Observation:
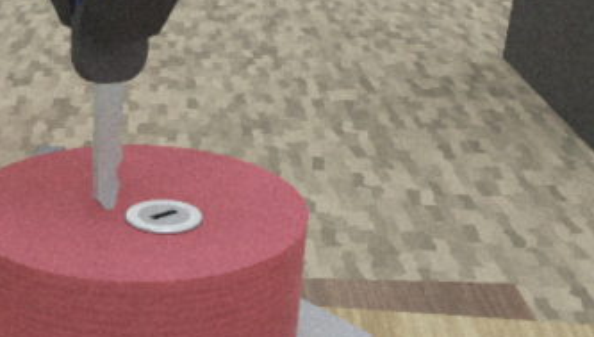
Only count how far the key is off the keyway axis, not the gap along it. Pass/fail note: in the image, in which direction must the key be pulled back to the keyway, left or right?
Right
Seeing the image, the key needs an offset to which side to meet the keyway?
The right
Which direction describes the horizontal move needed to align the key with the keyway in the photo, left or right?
Right
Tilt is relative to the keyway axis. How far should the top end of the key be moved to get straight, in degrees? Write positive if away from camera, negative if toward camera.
-9°
